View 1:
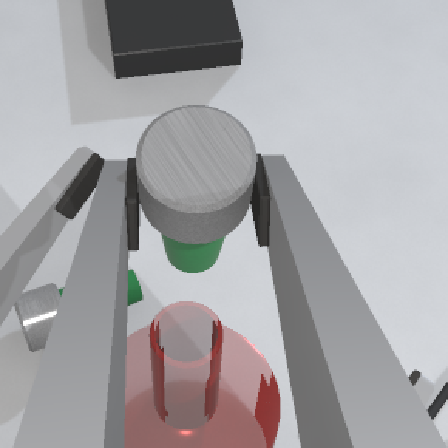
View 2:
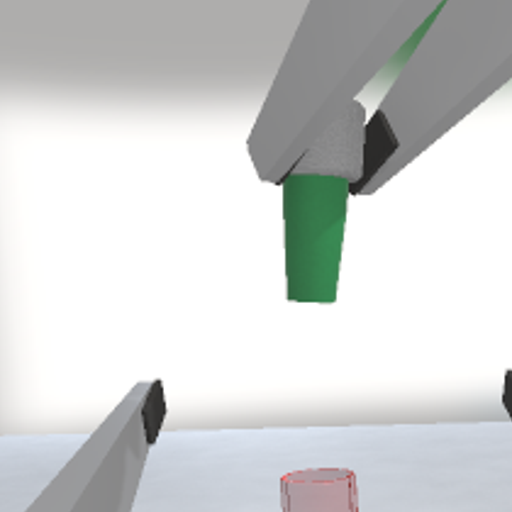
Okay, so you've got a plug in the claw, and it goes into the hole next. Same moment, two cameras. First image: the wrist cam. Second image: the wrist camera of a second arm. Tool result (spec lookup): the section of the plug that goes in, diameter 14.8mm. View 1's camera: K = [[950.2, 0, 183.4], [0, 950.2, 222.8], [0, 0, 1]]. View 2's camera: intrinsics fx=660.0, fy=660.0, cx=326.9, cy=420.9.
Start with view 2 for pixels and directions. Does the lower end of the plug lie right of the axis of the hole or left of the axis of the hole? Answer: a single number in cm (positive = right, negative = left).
0.11

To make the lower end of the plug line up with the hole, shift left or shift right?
left

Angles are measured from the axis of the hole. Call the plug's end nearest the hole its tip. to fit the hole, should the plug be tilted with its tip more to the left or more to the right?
right

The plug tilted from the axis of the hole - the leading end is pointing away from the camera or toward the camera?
away

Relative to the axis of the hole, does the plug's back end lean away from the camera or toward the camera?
toward

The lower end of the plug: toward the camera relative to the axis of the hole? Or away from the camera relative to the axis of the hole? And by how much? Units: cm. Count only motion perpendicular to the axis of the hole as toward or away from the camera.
away, 0.05 cm

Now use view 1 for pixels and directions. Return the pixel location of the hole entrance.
(186, 333)

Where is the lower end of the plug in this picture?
(192, 247)

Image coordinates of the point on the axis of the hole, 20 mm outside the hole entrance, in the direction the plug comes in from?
(186, 295)

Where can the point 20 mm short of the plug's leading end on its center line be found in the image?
(194, 210)

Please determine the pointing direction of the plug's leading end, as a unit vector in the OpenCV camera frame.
[-0.01, 0.39, 0.92]

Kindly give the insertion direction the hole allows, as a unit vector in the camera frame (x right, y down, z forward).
[0.00, 0.53, 0.85]

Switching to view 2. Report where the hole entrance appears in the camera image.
(317, 475)

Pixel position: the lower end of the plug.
(311, 301)

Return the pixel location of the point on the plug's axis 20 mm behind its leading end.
(314, 213)

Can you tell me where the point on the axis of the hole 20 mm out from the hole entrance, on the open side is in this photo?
(312, 393)

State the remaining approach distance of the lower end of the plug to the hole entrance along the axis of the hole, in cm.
4.19 cm

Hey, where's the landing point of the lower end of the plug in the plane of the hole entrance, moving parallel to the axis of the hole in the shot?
(322, 474)

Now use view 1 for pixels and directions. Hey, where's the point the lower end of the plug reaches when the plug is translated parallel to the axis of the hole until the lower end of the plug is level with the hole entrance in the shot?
(191, 334)

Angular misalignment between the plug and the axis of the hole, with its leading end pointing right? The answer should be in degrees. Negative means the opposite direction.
0

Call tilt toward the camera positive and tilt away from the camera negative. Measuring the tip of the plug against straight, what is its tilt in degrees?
-9°

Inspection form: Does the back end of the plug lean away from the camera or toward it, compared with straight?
The back end leans 9° toward the camera.
